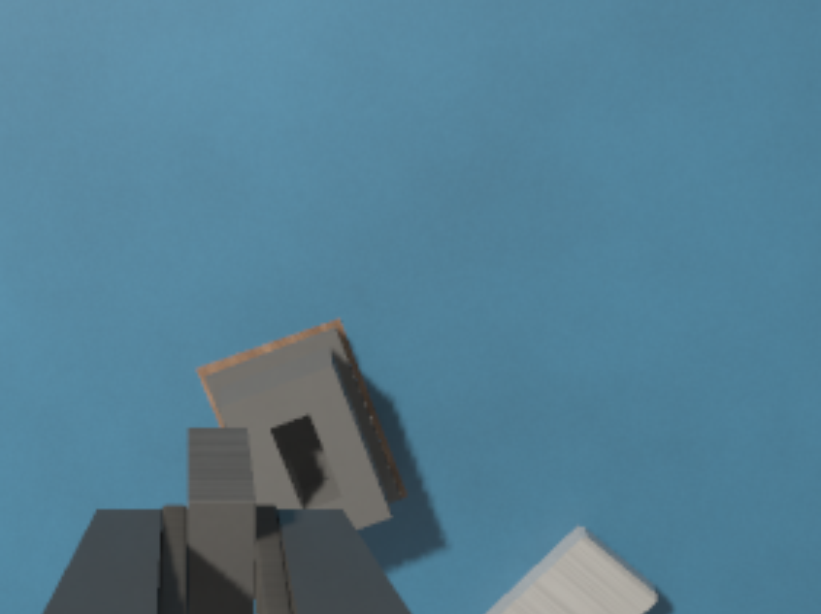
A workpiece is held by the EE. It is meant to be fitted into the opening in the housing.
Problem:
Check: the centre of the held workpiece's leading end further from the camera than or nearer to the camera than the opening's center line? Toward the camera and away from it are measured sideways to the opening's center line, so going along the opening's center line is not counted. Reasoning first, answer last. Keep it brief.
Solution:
Leading end at (216, 493), opening at (306, 463)
Gap along the axis ≈ 89.5 mm
Pushed straight in, it lands at (229, 290)
Its miss has a component of 174.5 px nearer to the camera
Scale that way ≈ 5.97 px/mm
Offset = 174.5 / 5.97 = 29.2 mm
Final answer: Nearer

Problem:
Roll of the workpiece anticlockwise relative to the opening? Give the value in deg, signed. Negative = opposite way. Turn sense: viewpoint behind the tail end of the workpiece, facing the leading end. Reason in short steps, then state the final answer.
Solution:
Across its leading end, its midline runs from (187, 493) to (246, 493)
Matched to the opening, that would run from (189, 504) to (244, 483)
So it's rolled about 22° clockwise
Final answer: -22

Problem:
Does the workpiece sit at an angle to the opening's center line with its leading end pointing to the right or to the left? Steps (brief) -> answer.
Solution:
Leading end at (216, 493)
20 mm back along its center line: (220, 569)
If it were straight, that would be at (212, 570)
The difference has a component of 8.8 px to the right
At about 10.72 px/mm, that's 8.8 / 10.72 = 0.8 mm
Its tail end leans asin(0.8 / 20) = 2° that way, so its leading end points to the left
Final answer: Left
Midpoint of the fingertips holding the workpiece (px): (219, 529)
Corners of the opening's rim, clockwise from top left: (269, 428), (309, 414), (342, 497), (303, 511)
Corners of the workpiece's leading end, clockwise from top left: (187, 427), (247, 427), (245, 558), (187, 558)
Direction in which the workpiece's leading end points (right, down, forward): [0.00, -0.33, 0.94]
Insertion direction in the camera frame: [0.04, -0.34, 0.94]
